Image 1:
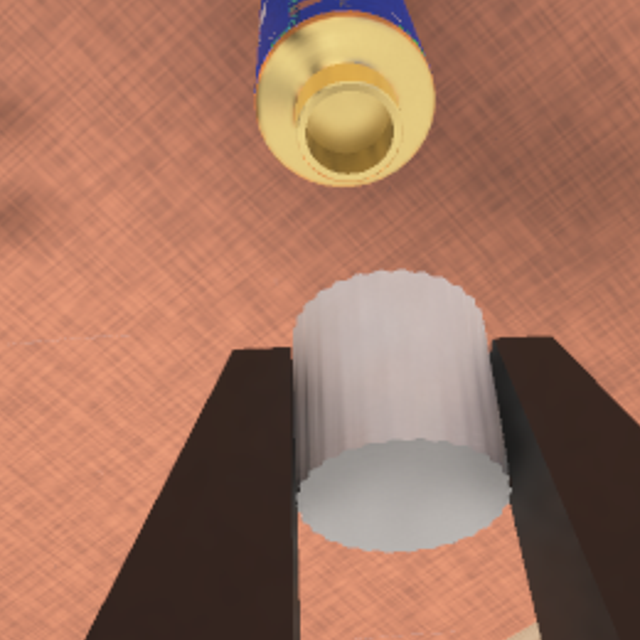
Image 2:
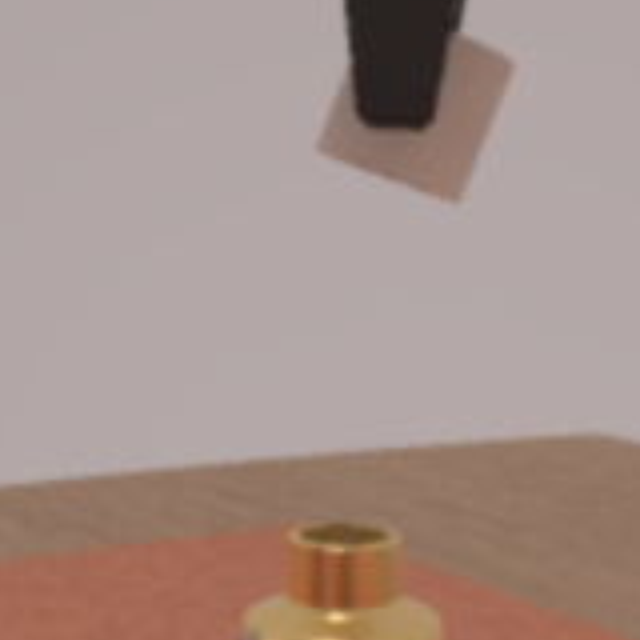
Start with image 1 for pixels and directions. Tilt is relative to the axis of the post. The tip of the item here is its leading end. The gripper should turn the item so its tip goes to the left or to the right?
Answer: So the tip goes to the left.
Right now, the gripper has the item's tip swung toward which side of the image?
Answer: Right
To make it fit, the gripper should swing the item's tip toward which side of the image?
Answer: Left
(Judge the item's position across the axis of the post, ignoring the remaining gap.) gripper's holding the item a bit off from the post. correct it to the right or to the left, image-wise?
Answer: to the left
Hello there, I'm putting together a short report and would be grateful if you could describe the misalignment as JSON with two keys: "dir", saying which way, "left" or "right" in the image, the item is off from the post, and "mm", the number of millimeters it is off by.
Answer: {"dir": "right", "mm": 1.0}
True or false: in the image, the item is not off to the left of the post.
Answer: True
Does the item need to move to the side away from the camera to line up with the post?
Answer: No
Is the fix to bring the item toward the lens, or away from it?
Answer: Toward the lens, 5.1 mm.
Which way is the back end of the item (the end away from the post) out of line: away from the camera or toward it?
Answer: Away from the camera
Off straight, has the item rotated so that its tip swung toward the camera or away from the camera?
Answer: Toward the camera
